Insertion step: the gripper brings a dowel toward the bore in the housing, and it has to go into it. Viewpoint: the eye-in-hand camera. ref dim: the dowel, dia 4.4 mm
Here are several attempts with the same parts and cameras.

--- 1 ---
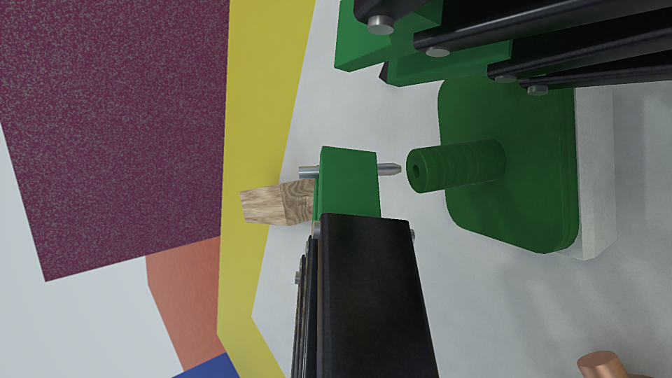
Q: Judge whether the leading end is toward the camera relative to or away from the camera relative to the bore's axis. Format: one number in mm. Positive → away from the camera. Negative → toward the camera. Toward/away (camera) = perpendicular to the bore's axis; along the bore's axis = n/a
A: -3.6
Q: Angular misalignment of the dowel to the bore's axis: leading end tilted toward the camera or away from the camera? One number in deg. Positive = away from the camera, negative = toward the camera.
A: -12.2
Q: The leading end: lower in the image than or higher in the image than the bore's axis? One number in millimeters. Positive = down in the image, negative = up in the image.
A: -1.8
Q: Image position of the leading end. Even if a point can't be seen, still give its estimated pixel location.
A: (400, 168)
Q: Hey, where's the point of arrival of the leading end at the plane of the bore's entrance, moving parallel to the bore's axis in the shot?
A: (419, 165)

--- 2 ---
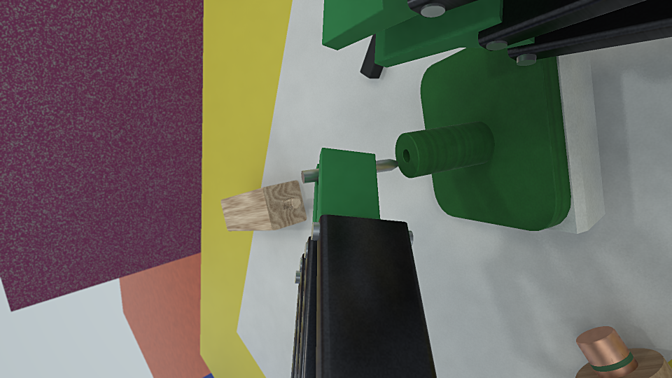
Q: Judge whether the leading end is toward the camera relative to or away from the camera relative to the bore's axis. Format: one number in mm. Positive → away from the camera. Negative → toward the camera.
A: 2.7
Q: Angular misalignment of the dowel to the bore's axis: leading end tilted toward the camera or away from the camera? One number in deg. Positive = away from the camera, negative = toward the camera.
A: -0.1
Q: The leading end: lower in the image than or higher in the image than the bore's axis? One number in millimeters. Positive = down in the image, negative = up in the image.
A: 2.2
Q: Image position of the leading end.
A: (396, 163)
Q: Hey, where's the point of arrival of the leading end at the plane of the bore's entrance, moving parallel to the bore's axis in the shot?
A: (403, 162)

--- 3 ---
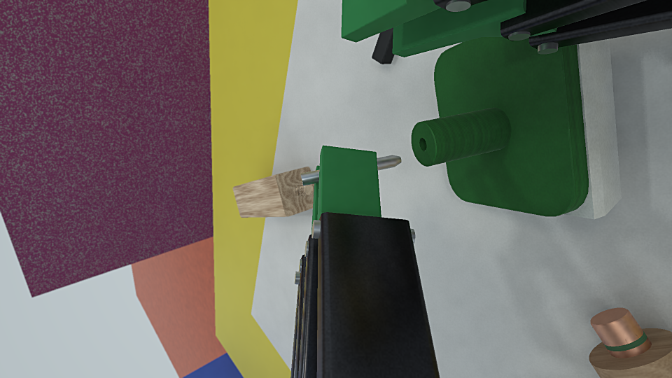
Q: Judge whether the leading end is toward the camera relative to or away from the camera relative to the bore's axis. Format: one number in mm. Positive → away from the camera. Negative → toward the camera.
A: -0.5
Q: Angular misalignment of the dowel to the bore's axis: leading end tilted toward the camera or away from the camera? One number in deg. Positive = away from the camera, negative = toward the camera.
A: -10.0
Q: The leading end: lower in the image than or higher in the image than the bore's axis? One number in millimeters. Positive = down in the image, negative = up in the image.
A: 3.6
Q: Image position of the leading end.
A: (400, 159)
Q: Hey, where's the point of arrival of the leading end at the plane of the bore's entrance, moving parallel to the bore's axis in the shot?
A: (425, 154)

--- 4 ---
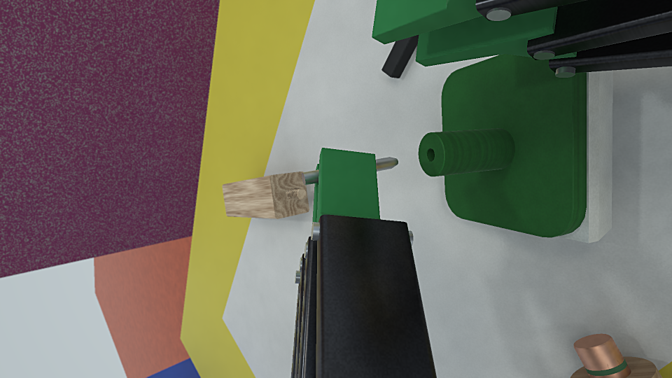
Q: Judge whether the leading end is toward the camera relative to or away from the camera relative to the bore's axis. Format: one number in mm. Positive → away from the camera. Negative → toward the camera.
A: 2.5
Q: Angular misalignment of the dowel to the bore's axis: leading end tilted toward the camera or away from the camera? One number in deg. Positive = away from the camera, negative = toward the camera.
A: -1.8
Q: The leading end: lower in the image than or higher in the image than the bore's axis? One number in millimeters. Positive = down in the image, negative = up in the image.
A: 1.4
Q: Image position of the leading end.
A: (396, 161)
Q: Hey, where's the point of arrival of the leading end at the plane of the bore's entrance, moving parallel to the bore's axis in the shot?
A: (426, 158)

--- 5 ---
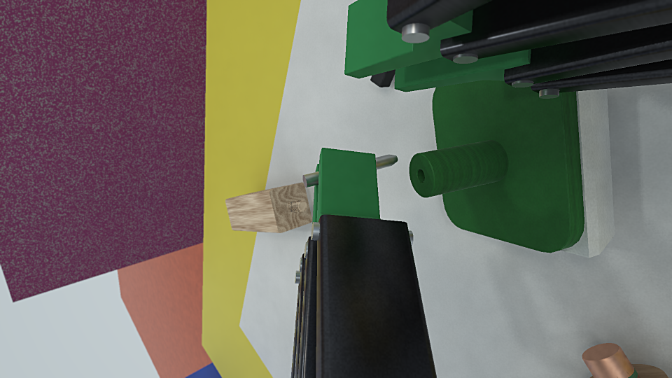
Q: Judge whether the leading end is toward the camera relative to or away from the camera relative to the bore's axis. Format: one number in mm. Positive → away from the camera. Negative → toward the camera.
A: 3.6
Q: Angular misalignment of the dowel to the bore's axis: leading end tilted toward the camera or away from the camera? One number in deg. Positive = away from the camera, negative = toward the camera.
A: 0.7
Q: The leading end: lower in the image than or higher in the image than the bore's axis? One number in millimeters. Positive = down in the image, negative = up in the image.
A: -7.8
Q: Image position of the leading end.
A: (396, 158)
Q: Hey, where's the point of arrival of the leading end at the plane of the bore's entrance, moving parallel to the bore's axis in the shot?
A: (411, 155)

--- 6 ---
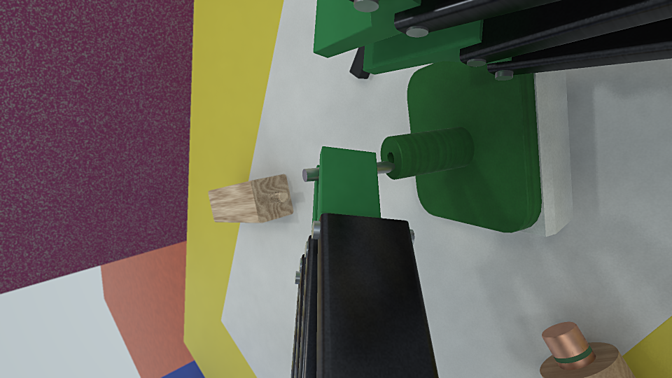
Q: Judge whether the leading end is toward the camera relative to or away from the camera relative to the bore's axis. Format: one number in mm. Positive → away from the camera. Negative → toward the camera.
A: -1.7
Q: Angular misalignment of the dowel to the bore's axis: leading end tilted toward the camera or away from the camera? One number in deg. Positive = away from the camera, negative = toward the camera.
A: 5.8
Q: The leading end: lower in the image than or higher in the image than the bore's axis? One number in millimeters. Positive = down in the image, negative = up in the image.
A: 3.1
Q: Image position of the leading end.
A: (393, 166)
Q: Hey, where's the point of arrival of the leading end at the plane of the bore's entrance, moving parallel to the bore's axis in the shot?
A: (394, 166)

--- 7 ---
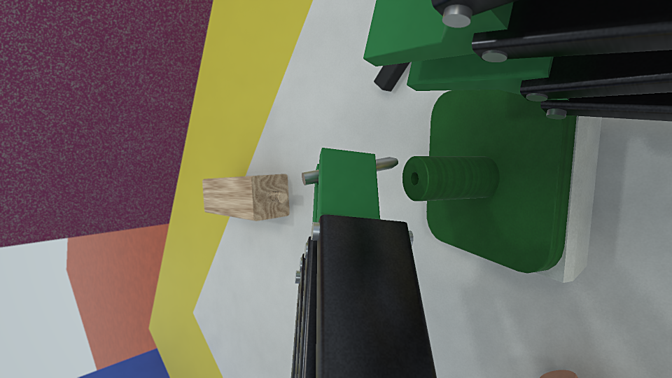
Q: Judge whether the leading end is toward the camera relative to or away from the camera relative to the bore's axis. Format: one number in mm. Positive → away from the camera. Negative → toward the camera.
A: 3.6
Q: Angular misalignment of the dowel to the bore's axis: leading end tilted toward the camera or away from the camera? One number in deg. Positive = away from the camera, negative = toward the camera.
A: -3.7
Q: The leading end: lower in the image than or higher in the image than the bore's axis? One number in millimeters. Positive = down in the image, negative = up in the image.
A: -6.3
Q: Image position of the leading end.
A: (396, 161)
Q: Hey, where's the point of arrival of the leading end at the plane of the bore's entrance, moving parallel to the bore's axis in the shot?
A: (408, 161)
